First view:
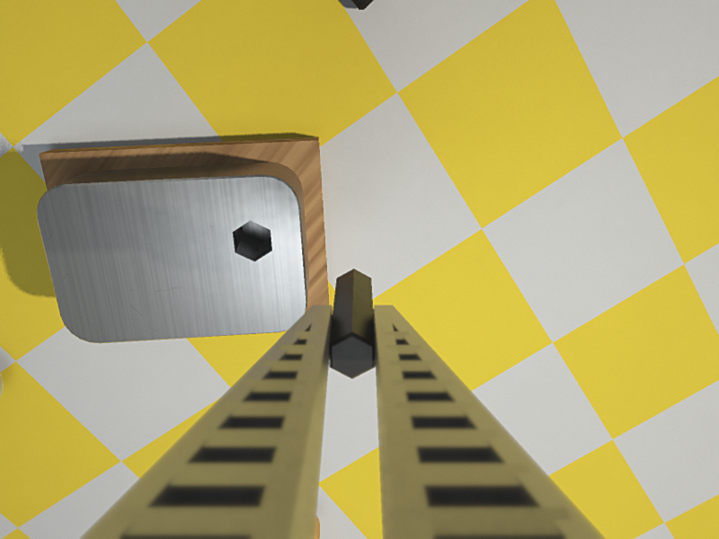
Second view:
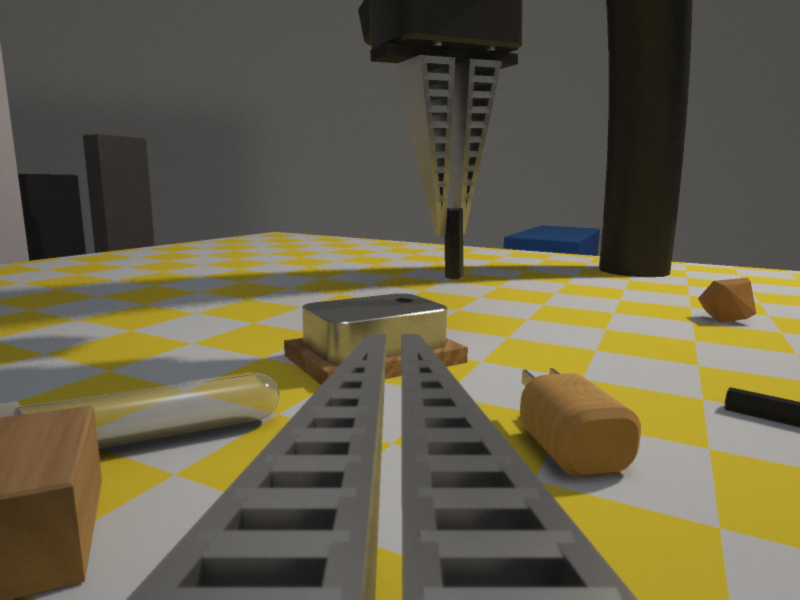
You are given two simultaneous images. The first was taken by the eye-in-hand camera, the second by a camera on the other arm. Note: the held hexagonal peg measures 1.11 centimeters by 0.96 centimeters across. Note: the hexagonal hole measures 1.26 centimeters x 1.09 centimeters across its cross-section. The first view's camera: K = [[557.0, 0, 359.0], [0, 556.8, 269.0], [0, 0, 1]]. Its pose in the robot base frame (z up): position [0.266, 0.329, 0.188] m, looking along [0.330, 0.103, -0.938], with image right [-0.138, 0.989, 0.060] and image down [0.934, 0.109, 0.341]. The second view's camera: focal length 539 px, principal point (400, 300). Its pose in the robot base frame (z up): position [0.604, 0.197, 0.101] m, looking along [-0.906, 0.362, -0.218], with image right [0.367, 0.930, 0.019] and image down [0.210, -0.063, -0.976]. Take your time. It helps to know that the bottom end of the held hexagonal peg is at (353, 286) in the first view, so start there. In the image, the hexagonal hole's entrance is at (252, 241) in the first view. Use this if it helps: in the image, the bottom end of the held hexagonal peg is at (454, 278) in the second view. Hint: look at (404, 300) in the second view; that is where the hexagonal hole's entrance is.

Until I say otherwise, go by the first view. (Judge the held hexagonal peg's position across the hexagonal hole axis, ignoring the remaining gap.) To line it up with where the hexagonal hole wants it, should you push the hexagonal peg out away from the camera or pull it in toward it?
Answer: Pull in

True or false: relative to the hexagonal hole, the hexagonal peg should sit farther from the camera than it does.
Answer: False

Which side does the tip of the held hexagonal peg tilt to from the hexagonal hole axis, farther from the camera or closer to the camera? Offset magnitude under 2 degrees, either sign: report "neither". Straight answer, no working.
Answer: neither

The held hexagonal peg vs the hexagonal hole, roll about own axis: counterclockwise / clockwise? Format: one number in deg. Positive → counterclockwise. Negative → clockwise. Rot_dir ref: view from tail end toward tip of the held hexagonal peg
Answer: -2

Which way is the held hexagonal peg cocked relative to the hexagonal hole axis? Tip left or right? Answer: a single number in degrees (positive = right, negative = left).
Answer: 4

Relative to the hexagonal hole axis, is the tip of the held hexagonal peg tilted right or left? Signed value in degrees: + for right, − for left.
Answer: 4
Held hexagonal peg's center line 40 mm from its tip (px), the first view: (352, 354)
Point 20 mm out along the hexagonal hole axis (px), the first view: (243, 264)
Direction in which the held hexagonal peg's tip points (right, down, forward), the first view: [0.00, -0.33, 0.94]
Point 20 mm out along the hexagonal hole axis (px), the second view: (404, 266)
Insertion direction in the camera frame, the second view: [-0.02, 0.98, 0.22]
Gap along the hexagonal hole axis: 13 mm
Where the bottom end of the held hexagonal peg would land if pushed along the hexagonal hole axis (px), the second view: (453, 299)
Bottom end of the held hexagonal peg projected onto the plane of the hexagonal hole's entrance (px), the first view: (351, 270)

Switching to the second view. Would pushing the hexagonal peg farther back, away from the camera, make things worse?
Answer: Yes

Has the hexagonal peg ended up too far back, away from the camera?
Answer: Yes
